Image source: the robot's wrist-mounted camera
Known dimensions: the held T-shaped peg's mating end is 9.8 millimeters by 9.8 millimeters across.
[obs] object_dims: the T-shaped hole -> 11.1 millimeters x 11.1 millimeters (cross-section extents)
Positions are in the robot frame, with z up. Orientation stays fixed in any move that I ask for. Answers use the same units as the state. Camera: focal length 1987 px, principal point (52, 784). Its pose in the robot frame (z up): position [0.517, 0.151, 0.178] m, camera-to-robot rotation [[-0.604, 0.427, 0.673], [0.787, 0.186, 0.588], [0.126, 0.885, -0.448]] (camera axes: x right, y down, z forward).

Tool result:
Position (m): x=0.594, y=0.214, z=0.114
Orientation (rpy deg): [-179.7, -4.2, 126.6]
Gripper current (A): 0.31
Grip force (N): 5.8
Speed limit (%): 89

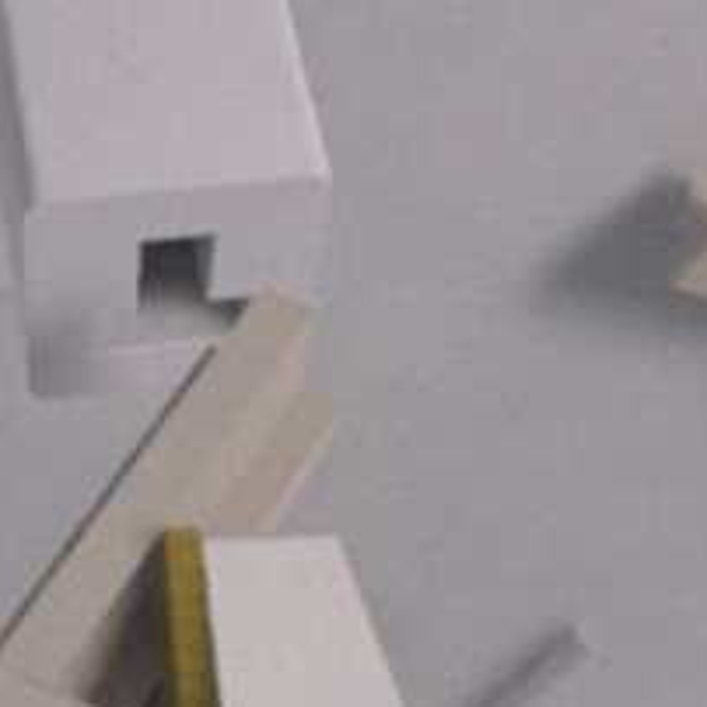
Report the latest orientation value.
[-179.7, -4.2, 126.6]
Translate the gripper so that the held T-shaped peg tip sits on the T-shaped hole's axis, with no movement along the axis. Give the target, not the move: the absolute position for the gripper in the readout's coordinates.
x=0.603, y=0.214, z=0.114
